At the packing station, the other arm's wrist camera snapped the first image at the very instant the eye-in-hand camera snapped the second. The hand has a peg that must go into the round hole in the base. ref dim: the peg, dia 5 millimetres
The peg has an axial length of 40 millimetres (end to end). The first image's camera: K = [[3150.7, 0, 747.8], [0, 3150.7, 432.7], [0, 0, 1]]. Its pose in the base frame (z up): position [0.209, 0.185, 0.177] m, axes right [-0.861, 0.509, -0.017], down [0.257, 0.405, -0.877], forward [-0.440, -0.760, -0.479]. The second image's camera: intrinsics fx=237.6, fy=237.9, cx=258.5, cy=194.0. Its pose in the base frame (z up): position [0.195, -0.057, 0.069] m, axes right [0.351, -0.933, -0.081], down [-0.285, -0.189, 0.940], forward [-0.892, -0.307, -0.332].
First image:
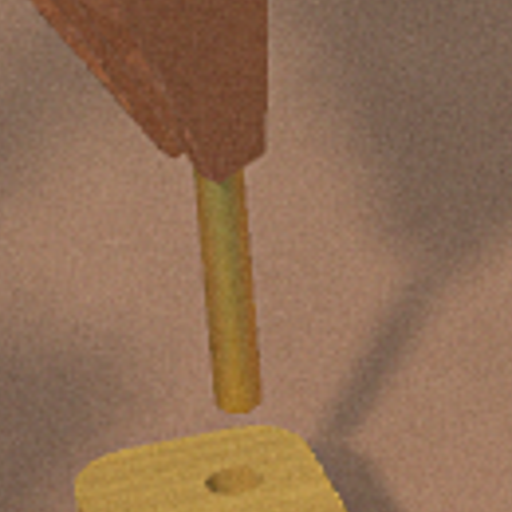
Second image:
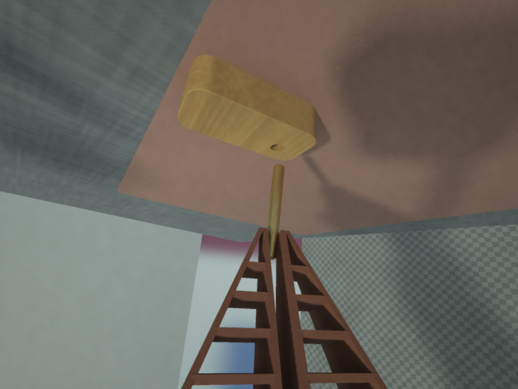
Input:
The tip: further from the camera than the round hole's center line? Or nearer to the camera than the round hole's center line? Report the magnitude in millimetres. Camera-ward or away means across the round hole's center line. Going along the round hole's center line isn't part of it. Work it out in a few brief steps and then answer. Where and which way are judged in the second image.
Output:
The second image: tip at [279, 165], round hole at [277, 147]
The first image: tip at [239, 406], round hole at [233, 480]
Let g be the gap along the axis, d the offset away from the second image's camera, and s the offset to the right in the second image
s ≈ 1.3 mm
In the second image it looks 7.7 mm out along the axis: 0.86 g + 0.51 d = 7.7
In the first image it looks 1.4 mm across the axis (right is positive): 0.73 d - 0.68 s = 1.4
Solving: g = 7.1 mm, d = 3.1 mm
So: further, 3.1 mm
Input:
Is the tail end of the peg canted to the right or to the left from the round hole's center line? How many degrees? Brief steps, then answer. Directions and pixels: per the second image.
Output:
Tip at [279, 165]
30 mm back along its center line: [272, 233]
If it were straight, that would be at [275, 233]
The difference has a component of 3.0 px to the left
At about 2.52 px/mm, that's 3.0 / 2.52 = 1.2 mm
Its tail end leans asin(1.2 / 30) = 2° that way, so its tip points to the right
So: left, 2 degrees
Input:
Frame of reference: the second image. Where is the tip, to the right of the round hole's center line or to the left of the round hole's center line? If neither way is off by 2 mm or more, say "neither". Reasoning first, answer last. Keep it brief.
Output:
Tip at [279, 165], round hole at [277, 147]
Gap along the axis ≈ 7.1 mm
Pushed straight in, it lands at [280, 151]
Its miss has a component of 3.0 px to the right
Scale that way ≈ 2.26 px/mm
Offset = 3.0 / 2.26 = 1.3 mm
So: neither
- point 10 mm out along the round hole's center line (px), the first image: [224, 396]
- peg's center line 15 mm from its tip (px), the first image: [228, 280]
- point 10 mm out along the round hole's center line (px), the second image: [275, 168]
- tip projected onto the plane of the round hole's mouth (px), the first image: [245, 465]
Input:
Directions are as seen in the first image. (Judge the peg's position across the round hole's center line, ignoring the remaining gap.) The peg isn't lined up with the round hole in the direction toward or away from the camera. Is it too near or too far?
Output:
Too far
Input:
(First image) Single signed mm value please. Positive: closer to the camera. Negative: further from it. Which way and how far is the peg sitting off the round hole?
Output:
-3.1
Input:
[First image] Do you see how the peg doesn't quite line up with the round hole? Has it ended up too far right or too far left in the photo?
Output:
It's ended up too far right.
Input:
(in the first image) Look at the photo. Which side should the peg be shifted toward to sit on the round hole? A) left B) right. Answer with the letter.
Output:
A
